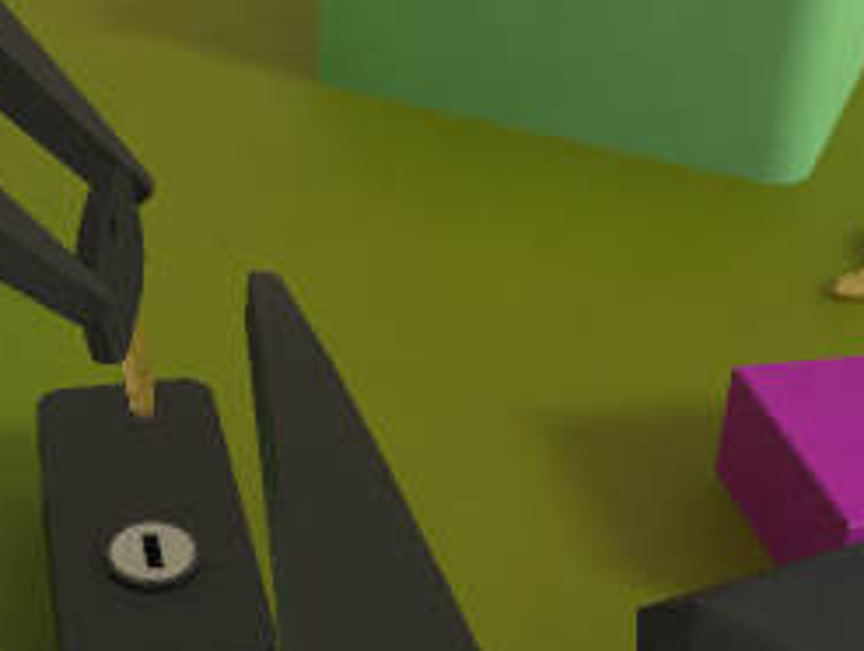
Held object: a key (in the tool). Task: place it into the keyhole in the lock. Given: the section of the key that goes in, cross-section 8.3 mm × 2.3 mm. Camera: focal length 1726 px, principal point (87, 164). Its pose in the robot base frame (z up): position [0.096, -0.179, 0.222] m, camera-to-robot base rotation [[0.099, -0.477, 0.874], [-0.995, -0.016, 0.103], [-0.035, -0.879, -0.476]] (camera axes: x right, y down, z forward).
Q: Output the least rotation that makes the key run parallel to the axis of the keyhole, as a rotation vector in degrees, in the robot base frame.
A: [7, 14, 0]
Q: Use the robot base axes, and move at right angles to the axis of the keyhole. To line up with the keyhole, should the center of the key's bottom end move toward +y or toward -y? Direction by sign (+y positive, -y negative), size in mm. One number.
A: -0.7
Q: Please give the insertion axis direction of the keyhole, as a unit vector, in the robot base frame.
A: [0.00, 0.00, -1.00]
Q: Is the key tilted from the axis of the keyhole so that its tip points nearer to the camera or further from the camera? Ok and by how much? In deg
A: 14° further
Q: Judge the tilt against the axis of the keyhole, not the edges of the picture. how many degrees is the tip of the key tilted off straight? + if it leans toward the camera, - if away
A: -14°
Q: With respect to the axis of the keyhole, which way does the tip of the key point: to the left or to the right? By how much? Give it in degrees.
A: 8° right
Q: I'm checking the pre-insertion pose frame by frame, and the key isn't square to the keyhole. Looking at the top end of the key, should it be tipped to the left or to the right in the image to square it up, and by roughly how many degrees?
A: To the right, about 8°
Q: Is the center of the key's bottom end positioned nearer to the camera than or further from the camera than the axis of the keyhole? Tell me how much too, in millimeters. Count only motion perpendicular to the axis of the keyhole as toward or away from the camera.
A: 0.7 mm further
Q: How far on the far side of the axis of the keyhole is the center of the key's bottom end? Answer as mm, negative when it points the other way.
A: 0.7
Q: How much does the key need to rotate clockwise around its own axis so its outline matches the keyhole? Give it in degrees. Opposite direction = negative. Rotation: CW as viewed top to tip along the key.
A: -18
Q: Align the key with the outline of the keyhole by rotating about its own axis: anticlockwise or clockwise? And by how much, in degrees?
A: 18° anticlockwise
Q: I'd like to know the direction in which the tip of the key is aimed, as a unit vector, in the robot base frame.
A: [0.24, -0.11, -0.96]
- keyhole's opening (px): (152, 551)
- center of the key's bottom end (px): (145, 411)
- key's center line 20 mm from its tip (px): (126, 329)
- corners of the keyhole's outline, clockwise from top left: (141, 534), (157, 533), (164, 568), (147, 569)
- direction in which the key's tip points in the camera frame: [0.17, 0.73, 0.66]
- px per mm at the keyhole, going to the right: 5.9
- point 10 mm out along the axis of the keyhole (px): (151, 504)
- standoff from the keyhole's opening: 28.5 mm
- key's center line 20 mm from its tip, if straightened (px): (143, 308)
